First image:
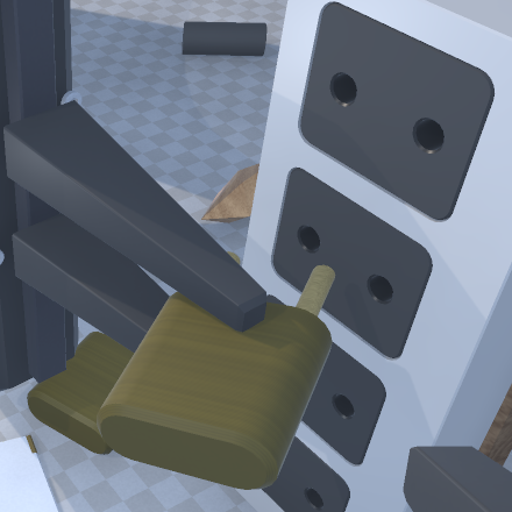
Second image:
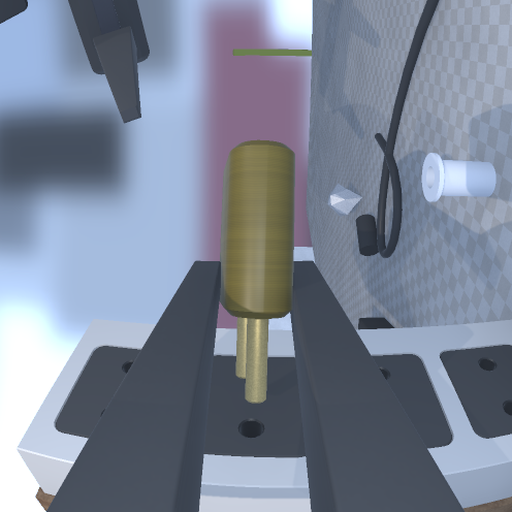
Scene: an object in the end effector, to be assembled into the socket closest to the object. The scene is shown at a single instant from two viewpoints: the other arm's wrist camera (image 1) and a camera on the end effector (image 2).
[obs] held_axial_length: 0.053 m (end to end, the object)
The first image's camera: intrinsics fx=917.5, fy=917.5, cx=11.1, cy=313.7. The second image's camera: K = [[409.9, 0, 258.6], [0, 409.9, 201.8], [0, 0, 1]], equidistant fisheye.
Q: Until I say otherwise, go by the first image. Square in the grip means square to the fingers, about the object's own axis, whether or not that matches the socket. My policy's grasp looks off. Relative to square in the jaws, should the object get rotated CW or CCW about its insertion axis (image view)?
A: CW
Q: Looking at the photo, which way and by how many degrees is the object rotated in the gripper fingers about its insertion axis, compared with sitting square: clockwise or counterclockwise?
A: counterclockwise, 8°
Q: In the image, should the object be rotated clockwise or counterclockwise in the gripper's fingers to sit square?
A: clockwise
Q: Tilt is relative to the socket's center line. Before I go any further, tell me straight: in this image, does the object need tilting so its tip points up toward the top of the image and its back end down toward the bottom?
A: No
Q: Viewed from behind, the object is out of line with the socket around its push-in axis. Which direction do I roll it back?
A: Clockwise
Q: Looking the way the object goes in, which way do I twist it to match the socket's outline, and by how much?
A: Clockwise, 10°
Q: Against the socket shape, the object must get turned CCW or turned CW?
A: CW
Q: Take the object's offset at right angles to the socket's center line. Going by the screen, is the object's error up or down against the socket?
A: The error is up on the screen.
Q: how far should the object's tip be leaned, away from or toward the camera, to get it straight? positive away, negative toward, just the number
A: -18°
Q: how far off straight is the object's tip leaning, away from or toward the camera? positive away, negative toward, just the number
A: +18°
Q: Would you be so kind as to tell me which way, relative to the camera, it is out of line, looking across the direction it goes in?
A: Away from the camera
